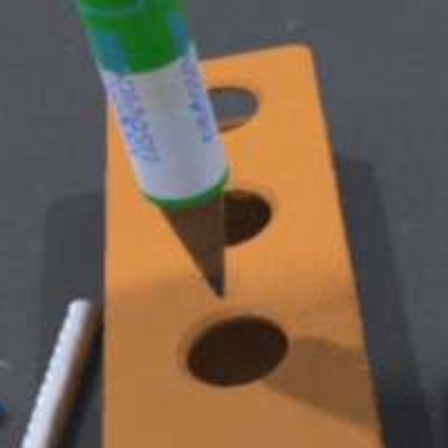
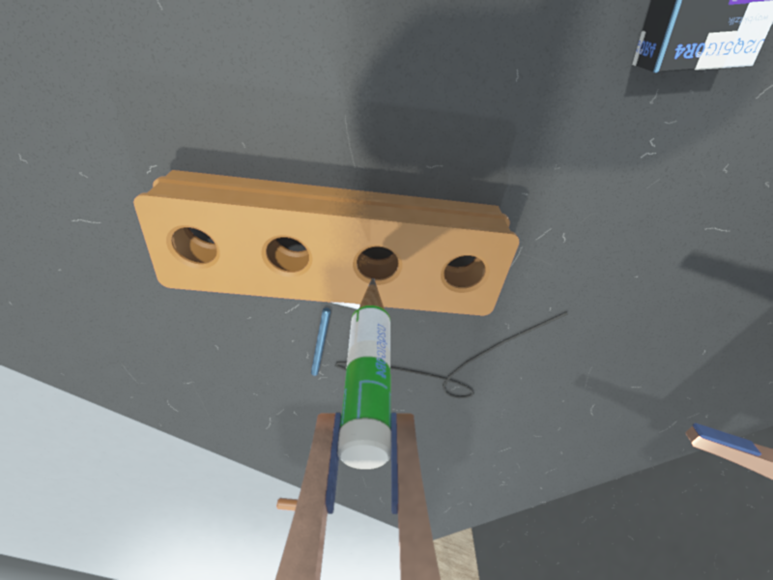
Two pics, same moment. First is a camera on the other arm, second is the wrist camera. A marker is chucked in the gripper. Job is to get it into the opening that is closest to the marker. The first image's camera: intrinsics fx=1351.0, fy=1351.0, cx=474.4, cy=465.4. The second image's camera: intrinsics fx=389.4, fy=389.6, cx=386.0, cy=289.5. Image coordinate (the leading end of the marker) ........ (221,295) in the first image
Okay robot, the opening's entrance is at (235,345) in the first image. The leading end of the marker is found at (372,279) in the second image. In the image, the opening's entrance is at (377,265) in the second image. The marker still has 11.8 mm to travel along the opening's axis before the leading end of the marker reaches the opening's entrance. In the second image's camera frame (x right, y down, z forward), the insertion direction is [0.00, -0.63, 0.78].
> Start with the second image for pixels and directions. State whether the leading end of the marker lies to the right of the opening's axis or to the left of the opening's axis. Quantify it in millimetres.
left, 2 mm
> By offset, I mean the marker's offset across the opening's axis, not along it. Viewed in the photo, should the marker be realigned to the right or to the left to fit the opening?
Right
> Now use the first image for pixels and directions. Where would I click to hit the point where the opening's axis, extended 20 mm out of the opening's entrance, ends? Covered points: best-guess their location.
(212,270)
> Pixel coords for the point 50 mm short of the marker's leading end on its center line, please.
(152,75)
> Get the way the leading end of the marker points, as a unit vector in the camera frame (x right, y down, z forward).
[0.10, 0.66, 0.74]
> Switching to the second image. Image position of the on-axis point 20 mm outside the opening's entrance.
(376,290)
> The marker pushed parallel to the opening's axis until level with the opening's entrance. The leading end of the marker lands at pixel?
(373,265)
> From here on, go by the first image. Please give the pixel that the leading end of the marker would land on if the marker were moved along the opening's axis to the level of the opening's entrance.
(234,339)
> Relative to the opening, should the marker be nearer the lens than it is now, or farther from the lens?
Nearer
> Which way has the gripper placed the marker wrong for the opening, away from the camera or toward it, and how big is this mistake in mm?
Away from the camera, 2 mm.
